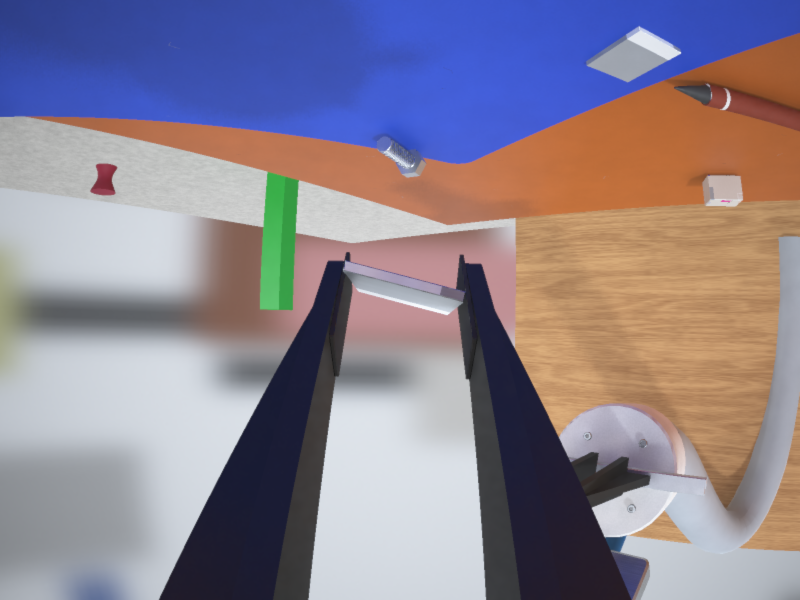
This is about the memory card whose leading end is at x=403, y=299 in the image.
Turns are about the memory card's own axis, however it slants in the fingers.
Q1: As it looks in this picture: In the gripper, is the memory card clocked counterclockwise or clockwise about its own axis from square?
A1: Clockwise

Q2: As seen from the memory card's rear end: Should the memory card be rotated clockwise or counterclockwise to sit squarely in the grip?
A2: Counterclockwise

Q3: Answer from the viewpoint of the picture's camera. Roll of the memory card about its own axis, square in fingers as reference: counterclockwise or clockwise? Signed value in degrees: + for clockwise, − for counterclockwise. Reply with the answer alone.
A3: 13.7

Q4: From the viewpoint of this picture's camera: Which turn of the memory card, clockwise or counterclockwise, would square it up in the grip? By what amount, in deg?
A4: 13.7° counterclockwise
